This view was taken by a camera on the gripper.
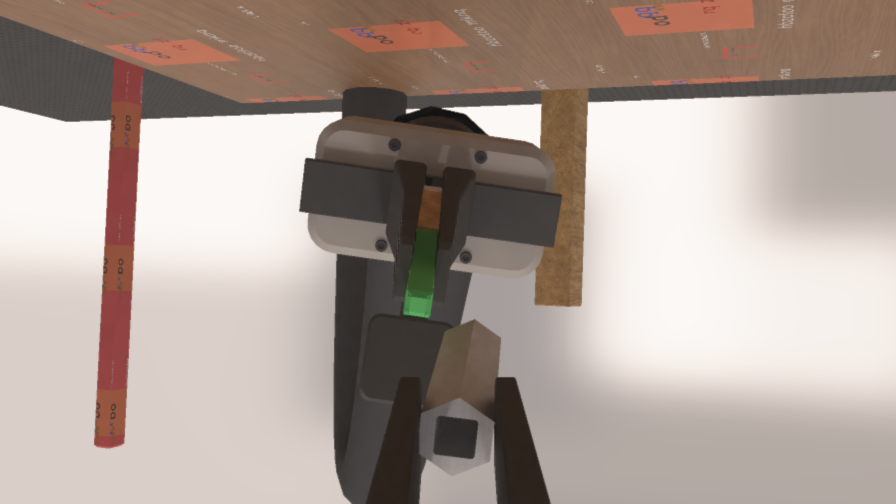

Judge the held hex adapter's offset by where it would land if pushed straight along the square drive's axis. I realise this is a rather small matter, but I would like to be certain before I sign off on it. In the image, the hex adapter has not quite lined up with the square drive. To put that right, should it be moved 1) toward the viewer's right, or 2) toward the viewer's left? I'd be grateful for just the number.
2
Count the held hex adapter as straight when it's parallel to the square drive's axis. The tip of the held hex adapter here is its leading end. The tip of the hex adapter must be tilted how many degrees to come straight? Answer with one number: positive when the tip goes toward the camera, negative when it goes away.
+4°
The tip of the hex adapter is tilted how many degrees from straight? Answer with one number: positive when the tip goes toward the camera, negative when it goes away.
-4°
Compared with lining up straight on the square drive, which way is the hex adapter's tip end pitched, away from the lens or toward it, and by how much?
Away from the lens, 4°
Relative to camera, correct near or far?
Near
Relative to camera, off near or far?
Far
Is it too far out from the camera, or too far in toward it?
Too far out from the camera, 1.0 mm.
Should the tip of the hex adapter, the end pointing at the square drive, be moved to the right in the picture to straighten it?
No
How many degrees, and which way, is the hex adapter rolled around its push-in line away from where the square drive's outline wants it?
3° counterclockwise.
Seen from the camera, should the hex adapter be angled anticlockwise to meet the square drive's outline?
No
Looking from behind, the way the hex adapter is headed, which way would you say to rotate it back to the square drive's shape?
Clockwise.
